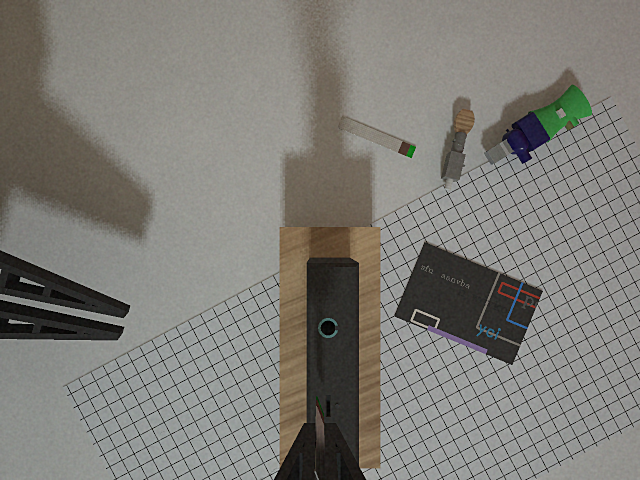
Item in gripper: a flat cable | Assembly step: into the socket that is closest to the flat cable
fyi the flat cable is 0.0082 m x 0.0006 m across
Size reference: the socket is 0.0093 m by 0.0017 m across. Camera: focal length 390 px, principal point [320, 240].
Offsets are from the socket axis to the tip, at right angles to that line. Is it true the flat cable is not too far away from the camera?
Yes
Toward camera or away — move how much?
3.4 mm away from the camera.
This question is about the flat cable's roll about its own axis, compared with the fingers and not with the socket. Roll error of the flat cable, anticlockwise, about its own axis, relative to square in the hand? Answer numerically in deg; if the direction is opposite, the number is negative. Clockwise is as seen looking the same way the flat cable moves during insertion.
20
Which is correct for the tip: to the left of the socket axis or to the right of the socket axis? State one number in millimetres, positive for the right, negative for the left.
-3.5
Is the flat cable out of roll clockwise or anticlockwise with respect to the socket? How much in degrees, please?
anticlockwise, 20°
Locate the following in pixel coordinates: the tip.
[320, 405]
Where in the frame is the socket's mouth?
[328, 405]
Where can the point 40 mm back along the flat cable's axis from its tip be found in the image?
[320, 457]
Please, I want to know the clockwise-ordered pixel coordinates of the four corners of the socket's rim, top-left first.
[326, 395], [330, 395], [330, 416], [326, 416]
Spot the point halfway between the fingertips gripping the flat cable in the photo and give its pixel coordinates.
[319, 438]
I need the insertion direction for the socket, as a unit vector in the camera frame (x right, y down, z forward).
[0.00, 0.00, 1.00]
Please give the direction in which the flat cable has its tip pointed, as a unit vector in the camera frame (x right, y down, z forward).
[0.00, 0.00, 1.00]
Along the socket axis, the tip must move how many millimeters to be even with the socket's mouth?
7.1 mm
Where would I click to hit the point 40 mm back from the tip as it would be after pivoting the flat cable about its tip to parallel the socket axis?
[320, 457]
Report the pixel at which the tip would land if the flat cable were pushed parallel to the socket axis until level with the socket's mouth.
[320, 398]
